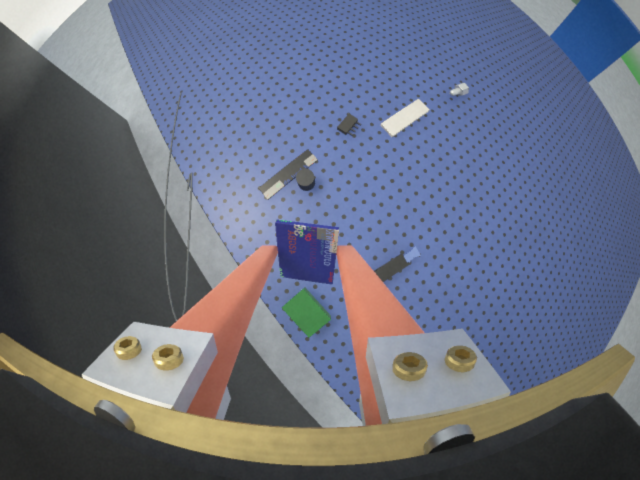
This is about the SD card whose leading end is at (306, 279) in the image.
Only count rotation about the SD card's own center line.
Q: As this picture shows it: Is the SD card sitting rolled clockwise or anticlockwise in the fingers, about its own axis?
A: Clockwise
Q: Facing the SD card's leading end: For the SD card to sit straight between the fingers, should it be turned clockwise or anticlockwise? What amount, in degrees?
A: 9° clockwise
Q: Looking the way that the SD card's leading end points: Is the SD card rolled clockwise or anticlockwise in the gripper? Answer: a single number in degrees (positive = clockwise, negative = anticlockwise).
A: +9
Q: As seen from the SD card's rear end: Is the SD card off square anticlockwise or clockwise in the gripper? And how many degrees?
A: 9° clockwise
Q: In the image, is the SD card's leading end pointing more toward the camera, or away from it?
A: Away
